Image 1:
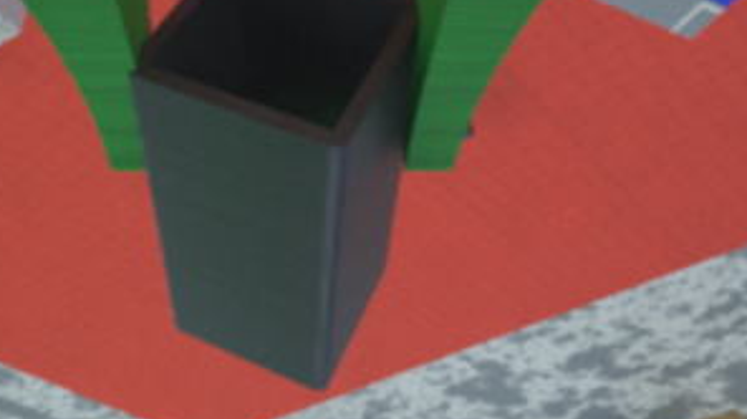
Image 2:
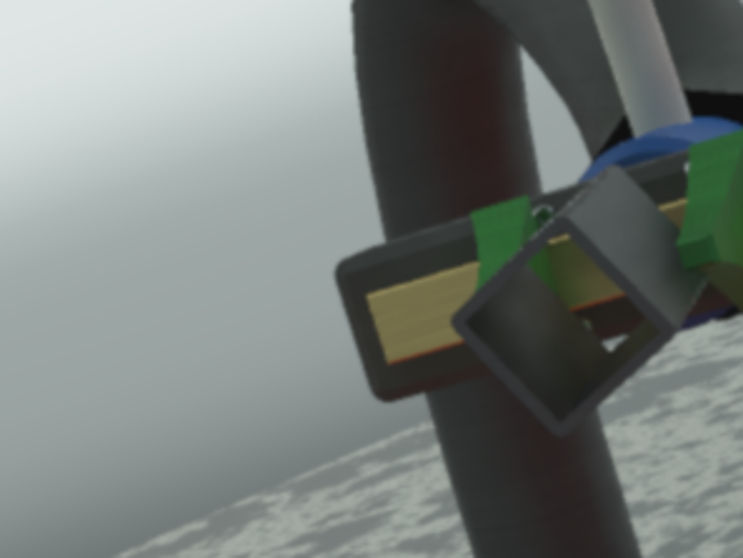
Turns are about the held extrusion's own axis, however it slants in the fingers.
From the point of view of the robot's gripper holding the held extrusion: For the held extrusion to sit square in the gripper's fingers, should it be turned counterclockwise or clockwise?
Counterclockwise
